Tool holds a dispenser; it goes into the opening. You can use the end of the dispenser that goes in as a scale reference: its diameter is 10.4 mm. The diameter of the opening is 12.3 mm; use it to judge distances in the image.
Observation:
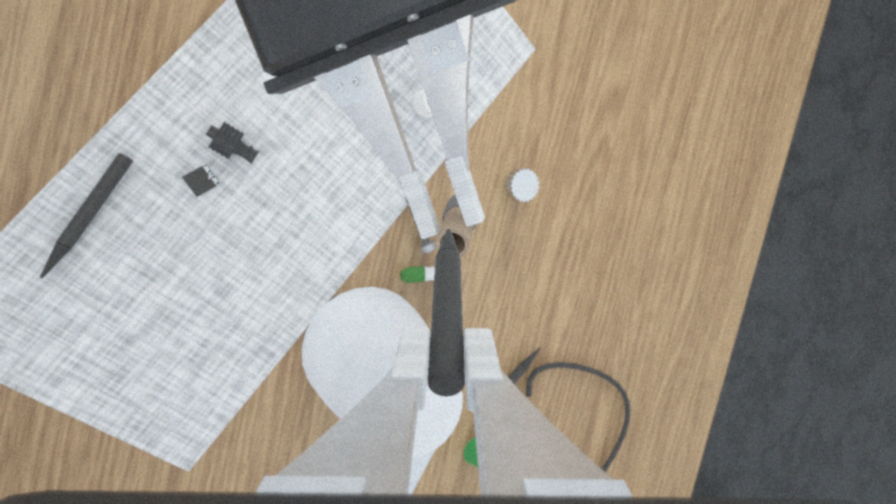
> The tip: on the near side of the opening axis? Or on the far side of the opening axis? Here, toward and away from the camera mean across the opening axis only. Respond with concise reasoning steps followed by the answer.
Tip at [448, 230], opening at [452, 244]
Gap along the axis ≈ 3.0 mm
Pushed straight in, it lands at [449, 228]
Its miss has a component of 14.3 px to the near side
Scale that way ≈ 1.89 px/mm
Offset = 14.3 / 1.89 = 7.6 mm
So: near side

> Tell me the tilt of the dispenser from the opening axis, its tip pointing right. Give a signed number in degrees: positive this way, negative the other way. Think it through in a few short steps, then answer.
Tip at [448, 230]
50 mm back along its center line: [447, 286]
If it were straight, that would be at [431, 284]
The difference has a component of 16.4 px right
At about 2.65 px/mm, that's 16.4 / 2.65 = 6.2 mm
Its rear end leans asin(6.2 / 50) = 7° that way, so its tip points left
So: -7

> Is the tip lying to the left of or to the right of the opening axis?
left
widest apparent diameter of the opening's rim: 25 px
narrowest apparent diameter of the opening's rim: 23 px
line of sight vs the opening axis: 26 degrees
